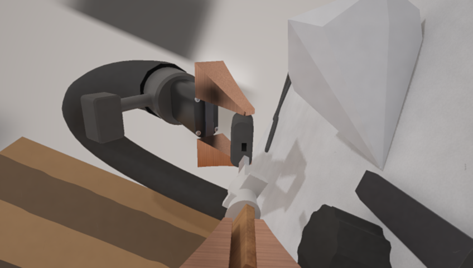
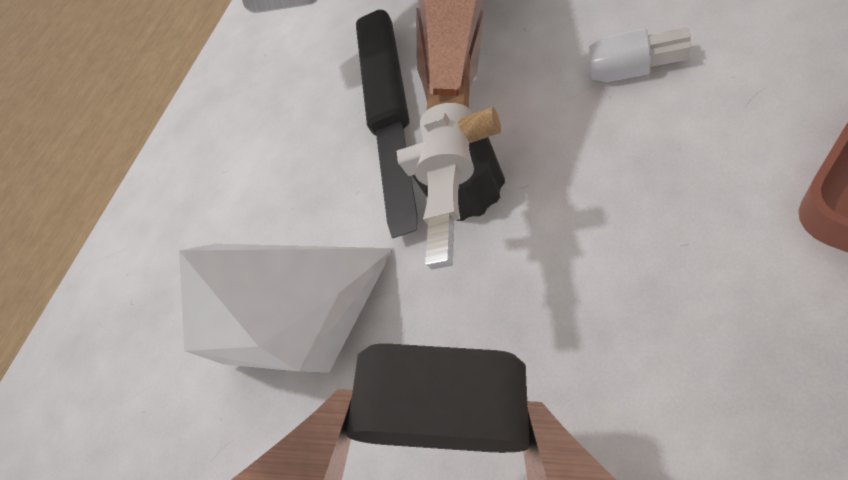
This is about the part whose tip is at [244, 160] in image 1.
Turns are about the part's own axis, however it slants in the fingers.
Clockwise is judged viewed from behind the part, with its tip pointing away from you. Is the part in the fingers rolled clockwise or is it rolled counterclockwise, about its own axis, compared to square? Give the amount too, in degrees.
Clockwise, 28 degrees

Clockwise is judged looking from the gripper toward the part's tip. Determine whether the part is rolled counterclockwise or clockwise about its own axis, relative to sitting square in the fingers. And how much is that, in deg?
Clockwise, 28 degrees

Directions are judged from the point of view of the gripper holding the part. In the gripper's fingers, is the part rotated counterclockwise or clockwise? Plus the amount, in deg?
Clockwise, 28 degrees

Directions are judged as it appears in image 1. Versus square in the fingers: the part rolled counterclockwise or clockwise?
Clockwise
